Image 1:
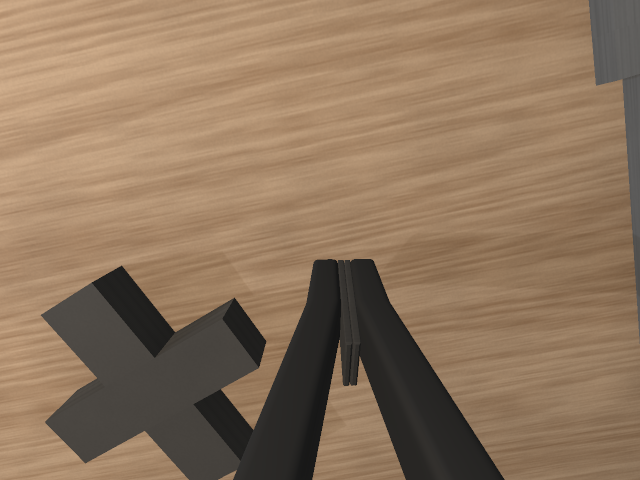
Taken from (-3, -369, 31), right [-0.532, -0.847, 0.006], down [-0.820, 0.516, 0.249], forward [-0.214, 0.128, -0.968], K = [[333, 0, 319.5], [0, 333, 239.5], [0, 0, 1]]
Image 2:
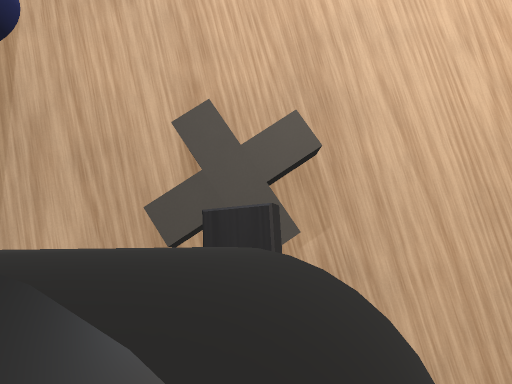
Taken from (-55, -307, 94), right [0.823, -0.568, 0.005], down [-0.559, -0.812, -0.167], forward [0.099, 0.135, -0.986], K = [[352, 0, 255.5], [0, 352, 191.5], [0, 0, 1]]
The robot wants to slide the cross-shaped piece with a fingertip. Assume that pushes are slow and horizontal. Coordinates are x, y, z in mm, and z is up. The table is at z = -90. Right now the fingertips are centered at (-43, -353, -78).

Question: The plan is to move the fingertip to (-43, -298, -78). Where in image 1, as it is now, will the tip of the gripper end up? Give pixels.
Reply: (212, 354)

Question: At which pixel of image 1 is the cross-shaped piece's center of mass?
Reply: (160, 379)

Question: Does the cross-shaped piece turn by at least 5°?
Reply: No.
